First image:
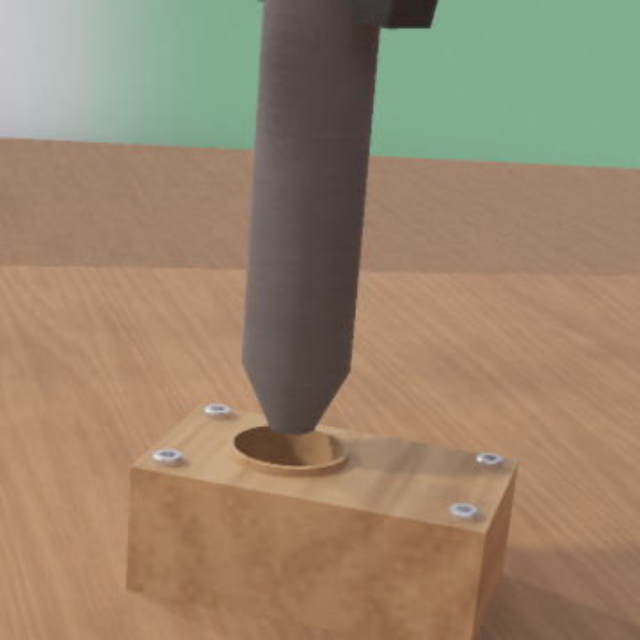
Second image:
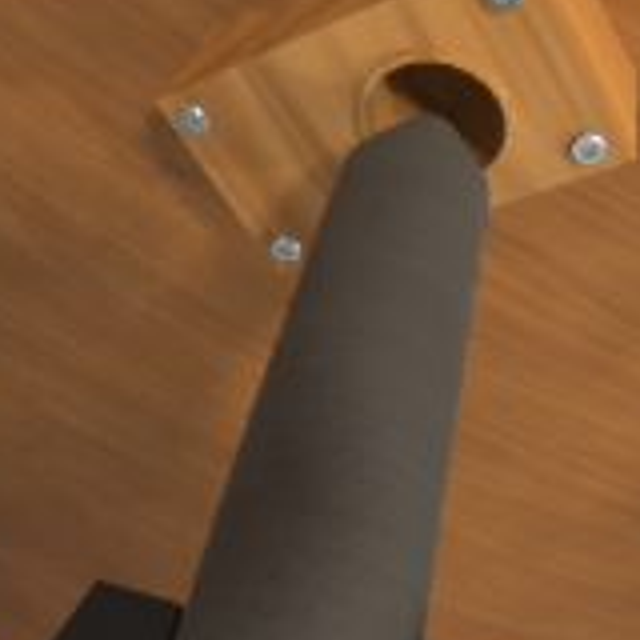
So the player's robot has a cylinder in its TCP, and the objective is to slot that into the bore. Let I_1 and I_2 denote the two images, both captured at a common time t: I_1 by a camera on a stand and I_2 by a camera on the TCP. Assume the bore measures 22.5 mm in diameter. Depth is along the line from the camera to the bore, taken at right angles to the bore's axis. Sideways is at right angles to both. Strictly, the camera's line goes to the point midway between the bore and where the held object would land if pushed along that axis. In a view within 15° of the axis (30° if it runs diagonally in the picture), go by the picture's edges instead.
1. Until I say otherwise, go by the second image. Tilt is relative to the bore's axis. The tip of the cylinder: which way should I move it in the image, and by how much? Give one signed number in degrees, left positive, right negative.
-2°
